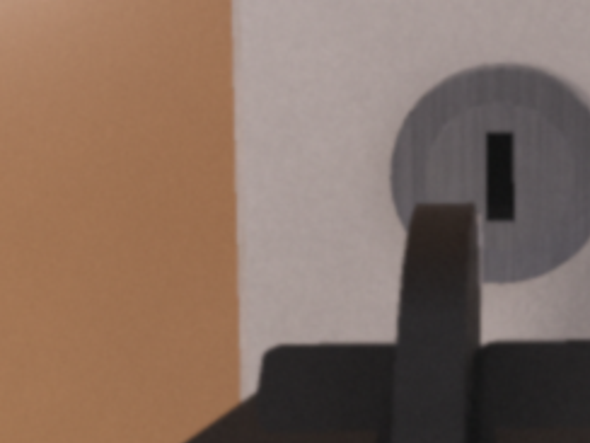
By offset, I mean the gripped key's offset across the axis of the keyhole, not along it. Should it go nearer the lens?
No

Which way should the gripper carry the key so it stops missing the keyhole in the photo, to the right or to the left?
It should carry it to the right.

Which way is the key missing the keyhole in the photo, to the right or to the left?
It's missing it to the left.
